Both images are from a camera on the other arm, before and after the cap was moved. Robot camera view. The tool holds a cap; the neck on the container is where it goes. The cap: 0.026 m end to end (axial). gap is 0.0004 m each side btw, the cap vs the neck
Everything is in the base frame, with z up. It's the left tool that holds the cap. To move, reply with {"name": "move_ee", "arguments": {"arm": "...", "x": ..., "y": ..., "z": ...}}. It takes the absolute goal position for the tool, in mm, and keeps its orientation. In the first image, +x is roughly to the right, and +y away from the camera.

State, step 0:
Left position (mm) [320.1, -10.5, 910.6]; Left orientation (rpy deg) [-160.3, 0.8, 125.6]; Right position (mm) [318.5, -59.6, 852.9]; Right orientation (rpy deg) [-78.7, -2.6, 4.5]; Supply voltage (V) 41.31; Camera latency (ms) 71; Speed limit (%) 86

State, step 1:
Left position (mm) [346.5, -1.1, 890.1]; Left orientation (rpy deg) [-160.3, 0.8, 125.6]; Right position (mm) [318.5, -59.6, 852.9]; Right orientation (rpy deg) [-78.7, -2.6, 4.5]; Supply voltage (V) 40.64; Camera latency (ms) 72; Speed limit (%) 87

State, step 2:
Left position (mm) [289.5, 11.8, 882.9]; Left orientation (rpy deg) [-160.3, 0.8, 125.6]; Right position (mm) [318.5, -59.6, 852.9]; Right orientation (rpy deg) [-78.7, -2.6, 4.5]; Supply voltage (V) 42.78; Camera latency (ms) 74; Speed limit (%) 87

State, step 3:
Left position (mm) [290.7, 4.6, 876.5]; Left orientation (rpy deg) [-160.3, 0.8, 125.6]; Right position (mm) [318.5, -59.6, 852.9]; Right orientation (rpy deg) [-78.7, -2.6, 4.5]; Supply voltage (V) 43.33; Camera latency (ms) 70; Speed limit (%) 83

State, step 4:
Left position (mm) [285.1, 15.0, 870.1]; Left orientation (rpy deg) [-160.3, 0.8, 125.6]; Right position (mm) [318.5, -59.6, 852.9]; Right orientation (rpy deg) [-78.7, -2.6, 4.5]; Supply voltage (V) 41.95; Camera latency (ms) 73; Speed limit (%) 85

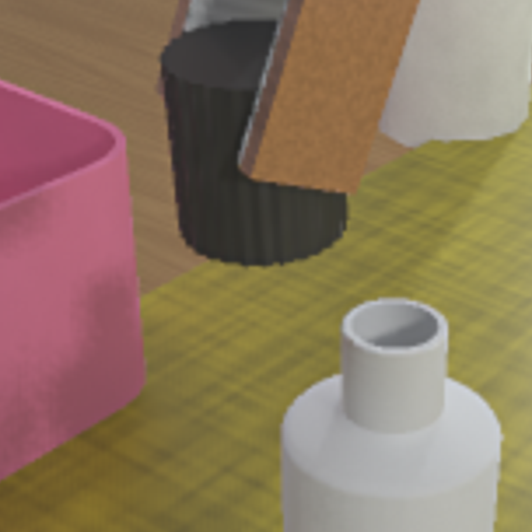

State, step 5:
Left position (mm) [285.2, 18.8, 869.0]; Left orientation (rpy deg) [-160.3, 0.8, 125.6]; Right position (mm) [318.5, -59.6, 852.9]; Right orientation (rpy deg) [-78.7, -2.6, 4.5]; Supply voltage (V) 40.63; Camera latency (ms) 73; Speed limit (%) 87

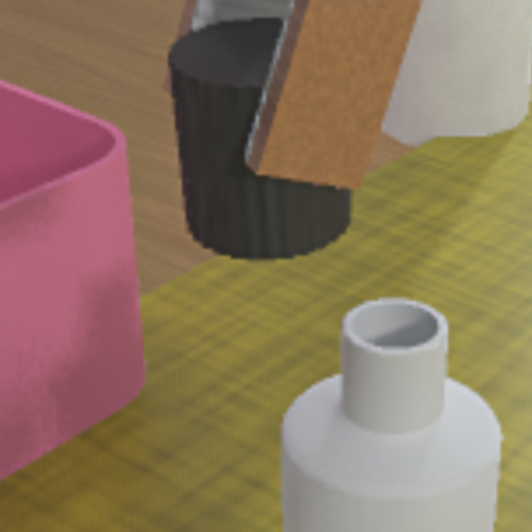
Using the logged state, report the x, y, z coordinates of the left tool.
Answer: [285.2, 18.8, 869.0]
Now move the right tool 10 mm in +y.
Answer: {"name": "move_ee", "arguments": {"arm": "right", "x": 318.5, "y": -49.6, "z": 852.9}}
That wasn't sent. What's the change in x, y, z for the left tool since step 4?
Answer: [0.1, 3.8, -1.1]
